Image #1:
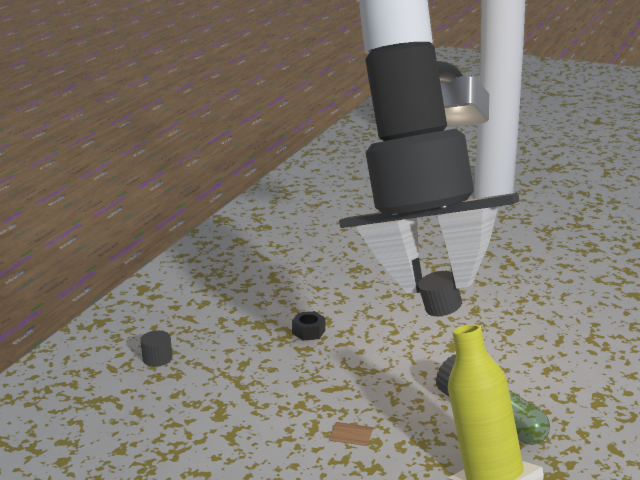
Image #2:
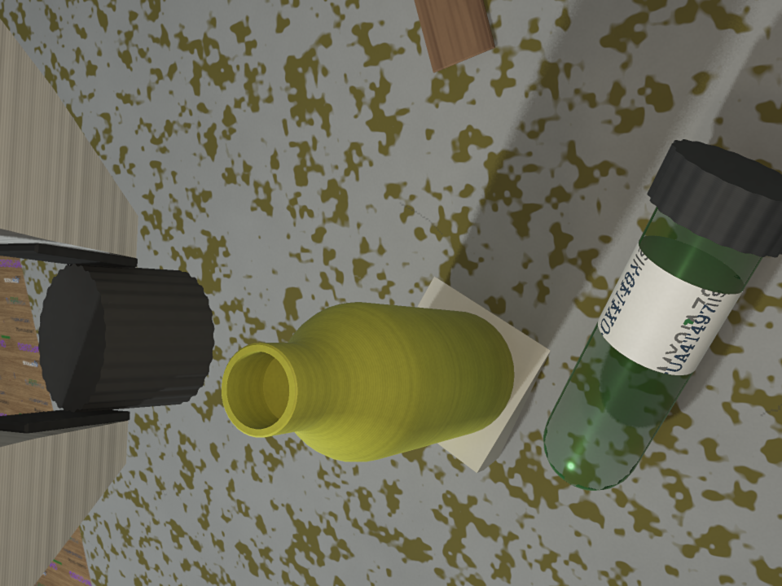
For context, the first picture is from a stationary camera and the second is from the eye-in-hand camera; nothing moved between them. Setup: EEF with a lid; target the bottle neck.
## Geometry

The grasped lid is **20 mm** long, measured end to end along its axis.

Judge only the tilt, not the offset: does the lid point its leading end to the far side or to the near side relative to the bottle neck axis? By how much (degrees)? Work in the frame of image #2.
Near side, 15°

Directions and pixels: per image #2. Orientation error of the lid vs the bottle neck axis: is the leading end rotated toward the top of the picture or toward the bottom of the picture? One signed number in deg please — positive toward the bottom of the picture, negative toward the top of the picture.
0

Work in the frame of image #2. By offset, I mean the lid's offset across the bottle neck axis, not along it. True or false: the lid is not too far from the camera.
False

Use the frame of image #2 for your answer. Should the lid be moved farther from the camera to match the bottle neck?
No
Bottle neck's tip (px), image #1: x=466, y=329
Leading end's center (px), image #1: x=443, y=306
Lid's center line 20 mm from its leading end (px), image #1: x=436, y=280
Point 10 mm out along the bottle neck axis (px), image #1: x=463, y=315
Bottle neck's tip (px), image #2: x=257, y=390
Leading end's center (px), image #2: x=175, y=337
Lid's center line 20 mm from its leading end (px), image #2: x=71, y=337
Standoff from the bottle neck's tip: 18.9 mm
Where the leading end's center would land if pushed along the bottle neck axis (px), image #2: x=239, y=337
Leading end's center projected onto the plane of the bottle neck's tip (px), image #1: x=449, y=332
